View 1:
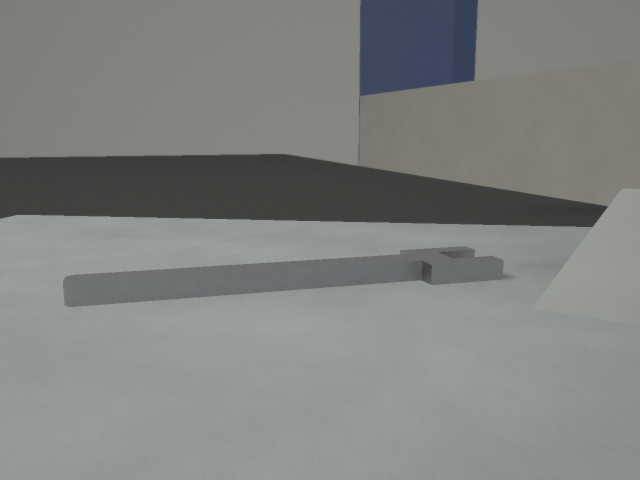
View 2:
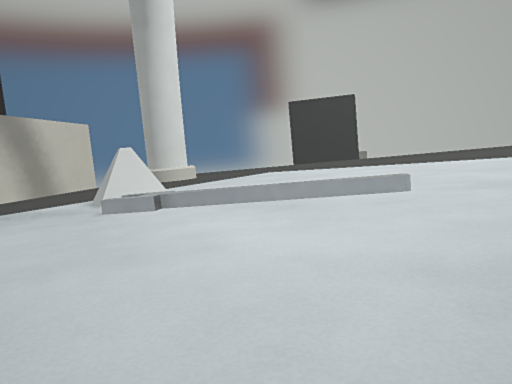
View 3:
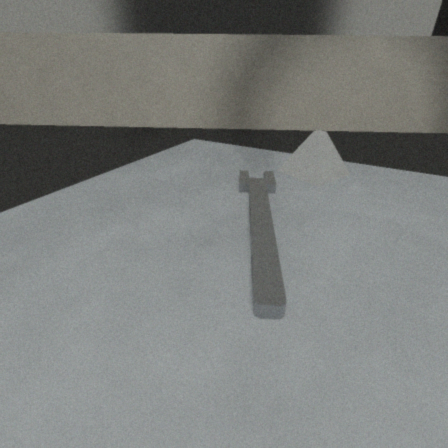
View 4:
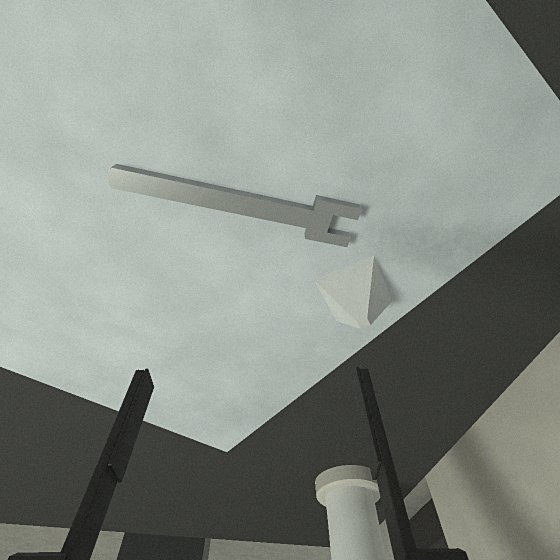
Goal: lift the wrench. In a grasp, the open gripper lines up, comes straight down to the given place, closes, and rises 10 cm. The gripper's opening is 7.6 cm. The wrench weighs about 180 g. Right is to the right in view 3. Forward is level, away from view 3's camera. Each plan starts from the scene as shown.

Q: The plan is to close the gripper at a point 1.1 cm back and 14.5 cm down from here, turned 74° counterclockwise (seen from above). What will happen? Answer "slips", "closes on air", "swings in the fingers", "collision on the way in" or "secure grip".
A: secure grip

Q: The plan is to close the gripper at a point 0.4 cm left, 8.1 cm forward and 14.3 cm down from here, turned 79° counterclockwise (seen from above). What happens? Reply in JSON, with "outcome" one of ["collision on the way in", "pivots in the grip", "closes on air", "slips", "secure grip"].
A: {"outcome": "collision on the way in"}

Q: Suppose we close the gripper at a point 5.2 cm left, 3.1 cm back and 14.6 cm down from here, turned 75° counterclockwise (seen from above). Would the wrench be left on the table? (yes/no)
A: yes

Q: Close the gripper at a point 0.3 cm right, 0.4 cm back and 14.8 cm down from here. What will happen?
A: A finger hits the wrench on the way in.
